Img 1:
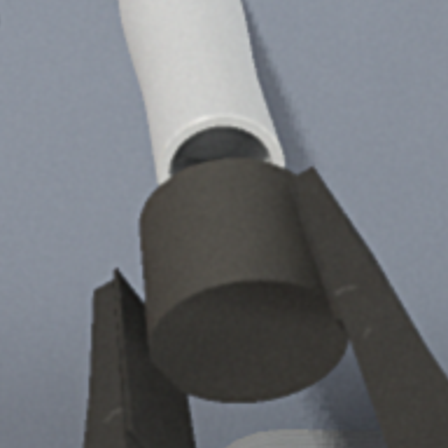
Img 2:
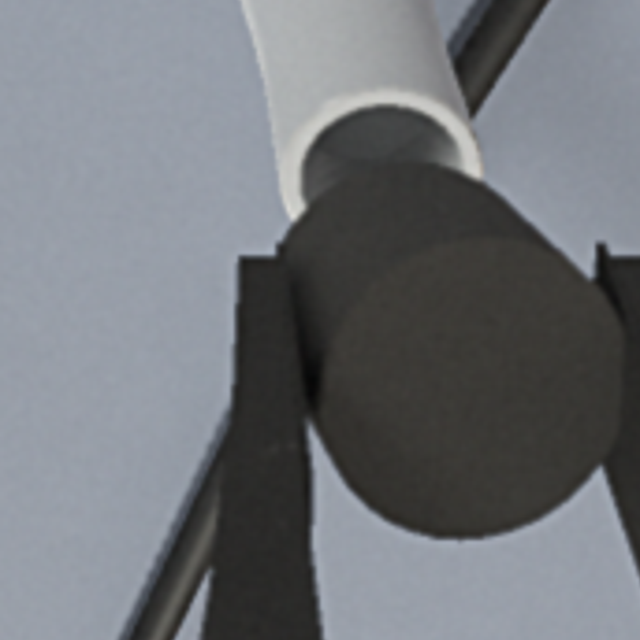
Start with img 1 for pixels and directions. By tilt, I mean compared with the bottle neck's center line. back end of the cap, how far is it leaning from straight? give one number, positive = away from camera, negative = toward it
+15°
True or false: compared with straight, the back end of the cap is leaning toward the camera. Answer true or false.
false
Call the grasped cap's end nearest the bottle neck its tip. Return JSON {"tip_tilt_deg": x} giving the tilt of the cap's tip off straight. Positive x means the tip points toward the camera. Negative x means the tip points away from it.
{"tip_tilt_deg": 15}
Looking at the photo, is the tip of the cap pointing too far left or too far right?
It's pointing too far right.
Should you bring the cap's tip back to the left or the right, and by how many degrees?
The left, 3°
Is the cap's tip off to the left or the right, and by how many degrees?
The right, 3°
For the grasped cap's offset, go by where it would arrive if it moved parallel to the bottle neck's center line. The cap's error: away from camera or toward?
Toward the camera.
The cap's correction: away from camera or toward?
Away from the camera.
